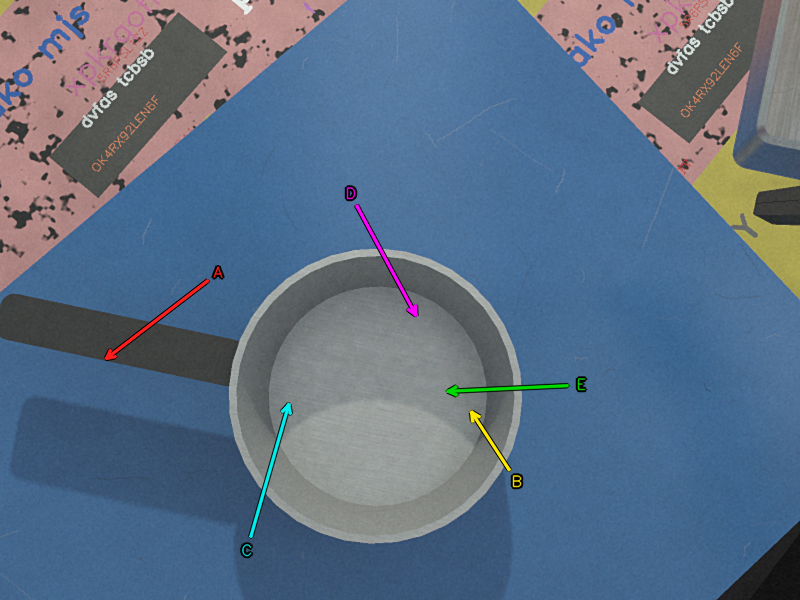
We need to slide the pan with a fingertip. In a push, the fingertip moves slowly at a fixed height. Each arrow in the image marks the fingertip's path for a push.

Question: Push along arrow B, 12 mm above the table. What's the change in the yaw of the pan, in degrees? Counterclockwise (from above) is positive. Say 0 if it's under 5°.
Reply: 10
